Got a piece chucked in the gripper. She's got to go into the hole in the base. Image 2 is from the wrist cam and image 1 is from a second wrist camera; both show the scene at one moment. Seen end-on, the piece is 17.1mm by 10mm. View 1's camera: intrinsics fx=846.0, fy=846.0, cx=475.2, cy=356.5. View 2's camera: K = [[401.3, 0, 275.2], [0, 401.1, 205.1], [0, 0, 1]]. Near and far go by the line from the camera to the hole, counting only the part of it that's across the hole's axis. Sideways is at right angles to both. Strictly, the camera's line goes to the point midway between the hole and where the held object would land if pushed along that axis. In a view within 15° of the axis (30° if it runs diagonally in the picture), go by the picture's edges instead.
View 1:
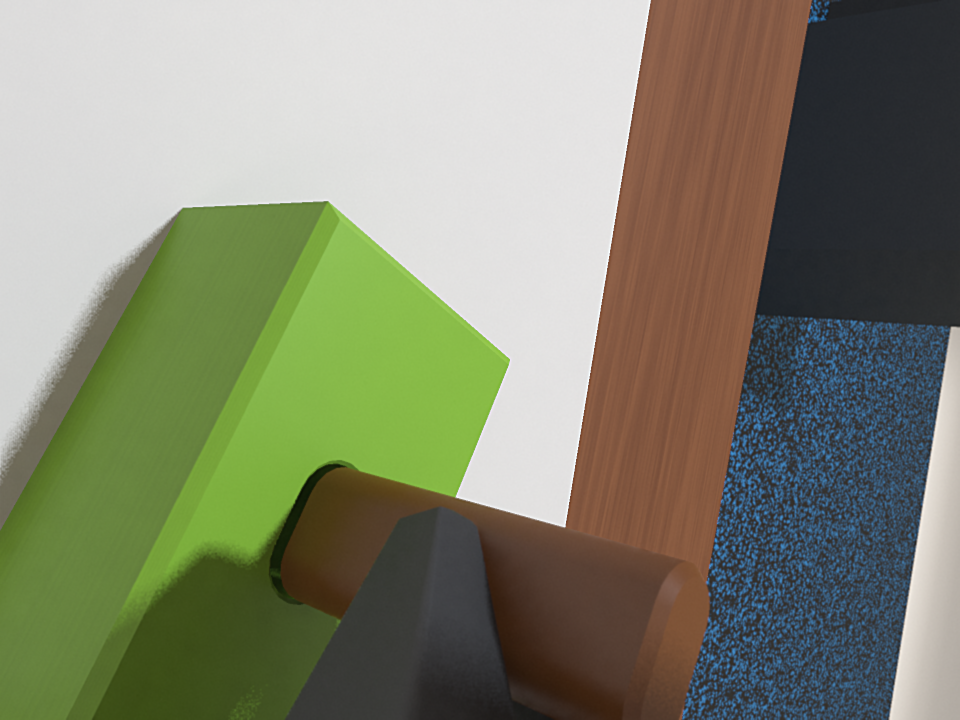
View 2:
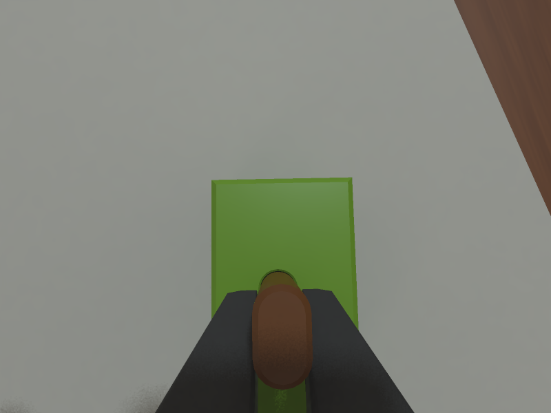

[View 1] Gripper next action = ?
It's lined up and straight, so slide it straight in.
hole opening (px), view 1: (320, 531)
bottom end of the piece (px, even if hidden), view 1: (321, 531)
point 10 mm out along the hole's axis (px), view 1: (373, 551)
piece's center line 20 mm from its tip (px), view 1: (435, 573)
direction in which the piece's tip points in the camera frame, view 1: [-0.75, -0.09, 0.66]
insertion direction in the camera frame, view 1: [-0.74, -0.09, 0.66]
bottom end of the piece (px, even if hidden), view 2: (278, 301)
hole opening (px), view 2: (278, 301)
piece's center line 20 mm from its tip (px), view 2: (279, 311)
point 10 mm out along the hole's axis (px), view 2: (278, 306)
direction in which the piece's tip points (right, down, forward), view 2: [-0.01, 0.12, 0.99]
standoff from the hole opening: 0 mm
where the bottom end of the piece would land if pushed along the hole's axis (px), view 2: (278, 301)
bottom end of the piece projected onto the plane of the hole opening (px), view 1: (320, 531)
